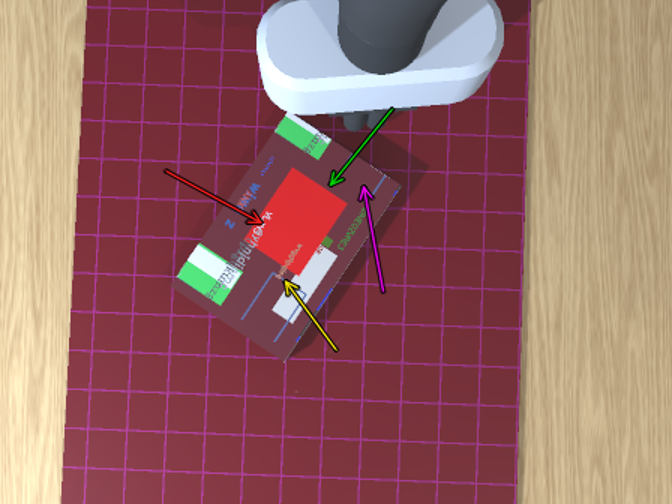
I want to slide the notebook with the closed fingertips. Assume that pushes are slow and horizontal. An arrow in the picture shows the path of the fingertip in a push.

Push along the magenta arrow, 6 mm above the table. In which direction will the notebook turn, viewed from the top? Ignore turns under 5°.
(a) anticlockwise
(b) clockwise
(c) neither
a
